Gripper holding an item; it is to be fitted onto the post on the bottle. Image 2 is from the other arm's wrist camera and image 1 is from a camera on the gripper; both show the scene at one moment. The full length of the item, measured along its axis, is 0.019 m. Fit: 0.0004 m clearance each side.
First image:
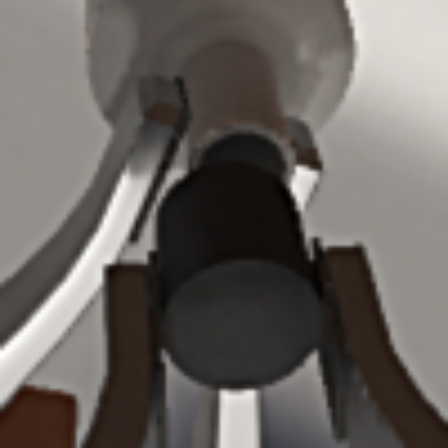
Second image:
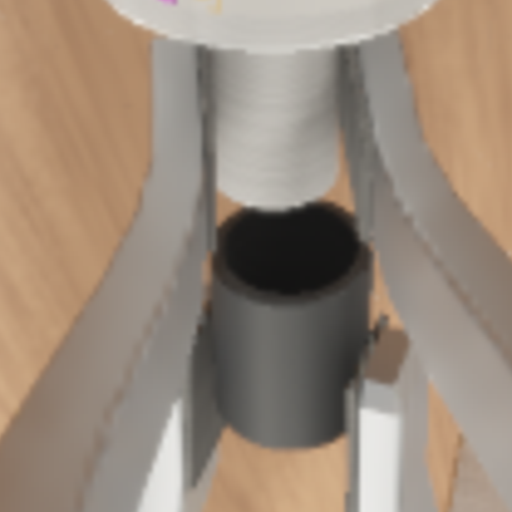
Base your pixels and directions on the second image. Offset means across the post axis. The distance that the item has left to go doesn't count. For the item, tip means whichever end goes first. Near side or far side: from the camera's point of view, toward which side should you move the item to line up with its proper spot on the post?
Far side

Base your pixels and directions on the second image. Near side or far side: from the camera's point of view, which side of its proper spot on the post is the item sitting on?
Near side

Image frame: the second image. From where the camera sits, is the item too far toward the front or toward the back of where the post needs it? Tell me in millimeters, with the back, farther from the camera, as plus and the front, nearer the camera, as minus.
-3 mm

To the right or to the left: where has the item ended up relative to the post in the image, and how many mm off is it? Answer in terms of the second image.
To the right, 2 mm

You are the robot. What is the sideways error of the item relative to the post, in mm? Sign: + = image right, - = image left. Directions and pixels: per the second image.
+2 mm
